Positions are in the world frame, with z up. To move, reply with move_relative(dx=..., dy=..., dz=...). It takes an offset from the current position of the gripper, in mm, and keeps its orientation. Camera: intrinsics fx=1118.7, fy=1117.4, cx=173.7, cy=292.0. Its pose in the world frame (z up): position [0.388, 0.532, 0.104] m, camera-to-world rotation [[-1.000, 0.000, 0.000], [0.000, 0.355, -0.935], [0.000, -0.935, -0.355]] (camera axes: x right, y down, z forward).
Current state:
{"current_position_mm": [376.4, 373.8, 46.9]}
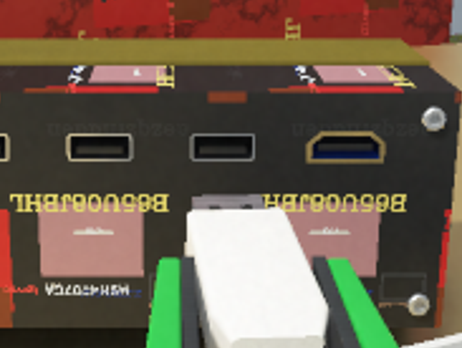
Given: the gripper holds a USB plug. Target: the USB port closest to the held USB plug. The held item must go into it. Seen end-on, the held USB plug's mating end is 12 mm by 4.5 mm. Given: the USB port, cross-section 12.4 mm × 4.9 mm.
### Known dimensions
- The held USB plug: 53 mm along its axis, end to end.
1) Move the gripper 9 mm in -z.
move_relative(dx=0.0, dy=0.0, dz=-9.0)
